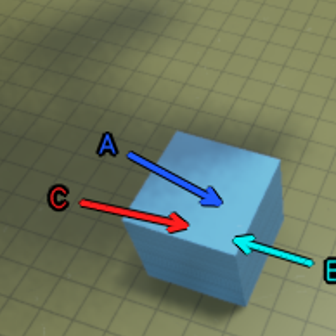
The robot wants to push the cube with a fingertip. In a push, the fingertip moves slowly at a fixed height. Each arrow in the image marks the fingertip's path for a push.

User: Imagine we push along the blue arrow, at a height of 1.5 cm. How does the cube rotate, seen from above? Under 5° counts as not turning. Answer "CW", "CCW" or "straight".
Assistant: CW
